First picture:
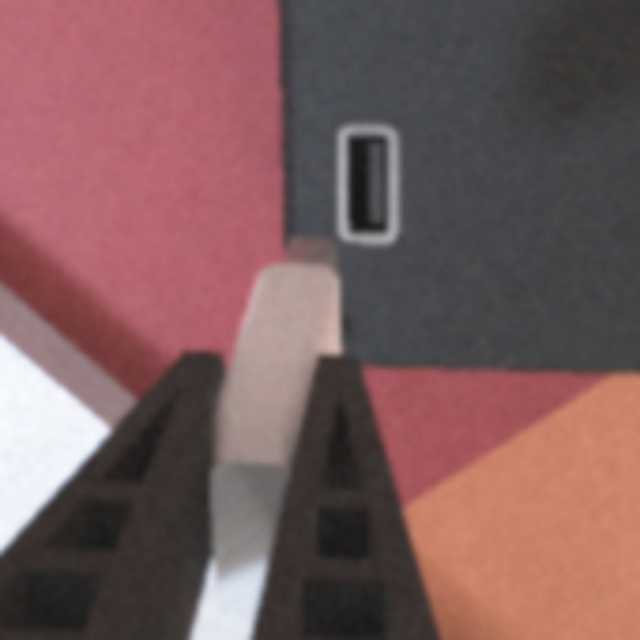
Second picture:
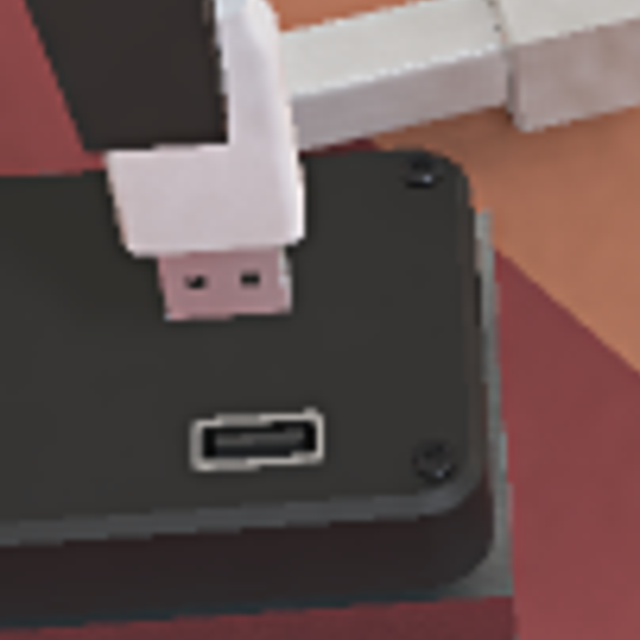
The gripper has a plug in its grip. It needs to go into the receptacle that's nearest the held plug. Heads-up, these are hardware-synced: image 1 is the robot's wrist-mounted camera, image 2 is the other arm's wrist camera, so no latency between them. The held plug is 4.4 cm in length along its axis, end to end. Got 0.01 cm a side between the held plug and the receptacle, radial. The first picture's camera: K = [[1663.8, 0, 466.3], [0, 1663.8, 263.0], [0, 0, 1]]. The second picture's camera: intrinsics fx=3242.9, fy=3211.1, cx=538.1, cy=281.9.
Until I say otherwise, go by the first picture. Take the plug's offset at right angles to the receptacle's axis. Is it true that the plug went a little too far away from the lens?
Yes

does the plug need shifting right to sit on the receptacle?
yes
